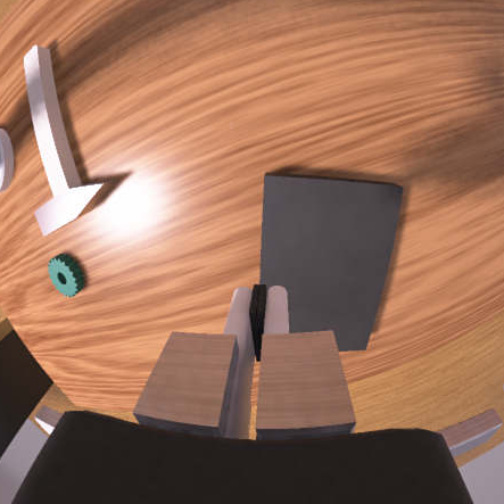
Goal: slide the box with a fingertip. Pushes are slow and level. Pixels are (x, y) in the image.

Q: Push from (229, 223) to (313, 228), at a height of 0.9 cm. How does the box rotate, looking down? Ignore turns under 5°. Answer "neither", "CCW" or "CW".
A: CW
